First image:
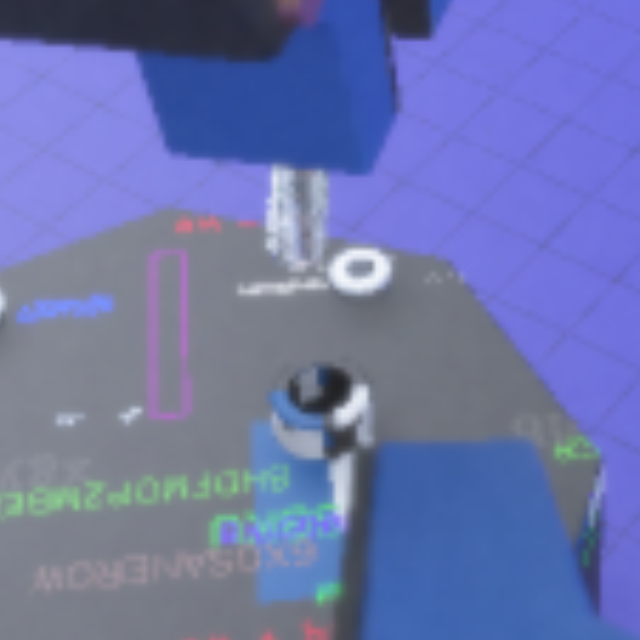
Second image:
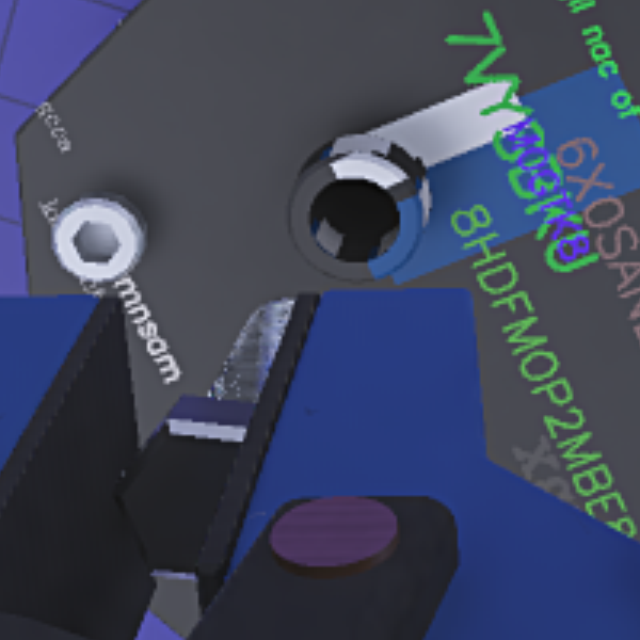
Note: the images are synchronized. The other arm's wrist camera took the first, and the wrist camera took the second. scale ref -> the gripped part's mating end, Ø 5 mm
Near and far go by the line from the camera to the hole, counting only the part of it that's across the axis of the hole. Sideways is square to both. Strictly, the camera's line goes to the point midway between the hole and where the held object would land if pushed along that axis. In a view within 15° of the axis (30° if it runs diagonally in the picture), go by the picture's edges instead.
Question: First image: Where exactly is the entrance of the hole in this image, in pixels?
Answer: (320, 390)

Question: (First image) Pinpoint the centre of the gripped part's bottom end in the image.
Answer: (297, 247)

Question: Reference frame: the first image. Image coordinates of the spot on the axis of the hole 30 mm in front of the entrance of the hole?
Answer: (294, 146)

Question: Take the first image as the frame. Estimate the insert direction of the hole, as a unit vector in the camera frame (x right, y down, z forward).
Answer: [0.02, 0.74, 0.67]

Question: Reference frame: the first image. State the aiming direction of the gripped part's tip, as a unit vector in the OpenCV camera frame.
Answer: [-0.09, 0.69, 0.71]

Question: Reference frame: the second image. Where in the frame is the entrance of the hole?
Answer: (354, 220)

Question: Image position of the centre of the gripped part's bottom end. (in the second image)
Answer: (286, 336)

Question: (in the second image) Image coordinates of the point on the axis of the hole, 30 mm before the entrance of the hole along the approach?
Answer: (282, 413)

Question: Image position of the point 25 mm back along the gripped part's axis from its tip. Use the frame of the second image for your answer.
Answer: (215, 484)

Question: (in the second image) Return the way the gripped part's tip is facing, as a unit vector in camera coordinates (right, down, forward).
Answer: [-0.05, -0.14, 0.99]

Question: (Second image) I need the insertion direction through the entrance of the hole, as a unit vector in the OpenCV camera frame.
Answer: [-0.02, -0.26, 0.97]

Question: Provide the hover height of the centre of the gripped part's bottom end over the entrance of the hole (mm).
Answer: 15.8 mm

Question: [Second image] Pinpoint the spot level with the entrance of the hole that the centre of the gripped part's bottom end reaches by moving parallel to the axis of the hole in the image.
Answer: (323, 243)

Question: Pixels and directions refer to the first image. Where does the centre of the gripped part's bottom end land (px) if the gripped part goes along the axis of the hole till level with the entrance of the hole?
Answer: (310, 369)

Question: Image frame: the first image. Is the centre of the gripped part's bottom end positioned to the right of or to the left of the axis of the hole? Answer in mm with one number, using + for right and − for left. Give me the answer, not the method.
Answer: -0.7

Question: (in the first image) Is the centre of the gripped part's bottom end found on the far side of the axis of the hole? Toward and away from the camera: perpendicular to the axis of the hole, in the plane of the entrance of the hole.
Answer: Yes

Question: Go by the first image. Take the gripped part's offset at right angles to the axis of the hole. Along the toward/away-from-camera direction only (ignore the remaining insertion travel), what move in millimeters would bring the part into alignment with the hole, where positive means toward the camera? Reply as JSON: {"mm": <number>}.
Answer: {"mm": 2.7}

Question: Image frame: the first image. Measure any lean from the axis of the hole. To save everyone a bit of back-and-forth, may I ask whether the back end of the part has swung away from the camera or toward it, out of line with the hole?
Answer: Toward

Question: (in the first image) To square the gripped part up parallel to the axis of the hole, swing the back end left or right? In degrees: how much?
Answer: Left, 5.6 degrees

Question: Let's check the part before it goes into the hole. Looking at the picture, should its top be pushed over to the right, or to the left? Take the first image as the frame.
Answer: Left
